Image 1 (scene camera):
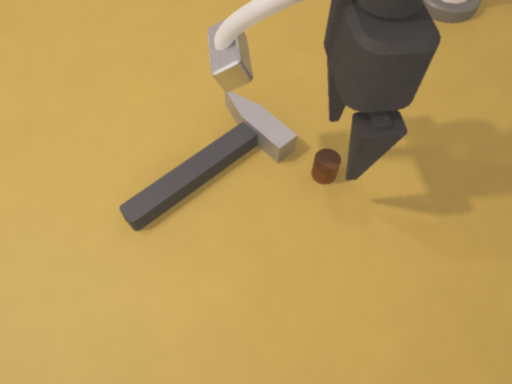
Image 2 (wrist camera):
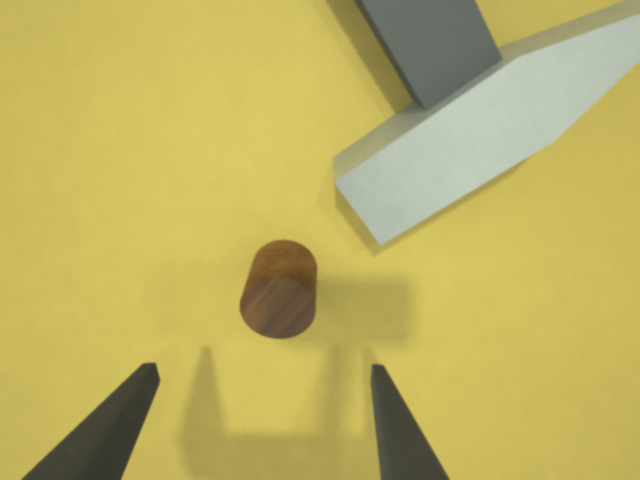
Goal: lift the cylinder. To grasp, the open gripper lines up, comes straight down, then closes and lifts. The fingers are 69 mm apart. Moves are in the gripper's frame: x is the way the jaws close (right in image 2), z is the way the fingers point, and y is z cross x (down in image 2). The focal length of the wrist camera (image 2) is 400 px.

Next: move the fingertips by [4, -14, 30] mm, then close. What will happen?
It's held firmly, and lifts cleanly.

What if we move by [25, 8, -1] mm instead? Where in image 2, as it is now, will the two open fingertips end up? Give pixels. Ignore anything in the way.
[236, 392] and [446, 393]

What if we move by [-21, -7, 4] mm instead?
[96, 347] and [307, 348]

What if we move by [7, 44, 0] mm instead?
[198, 457] and [383, 459]
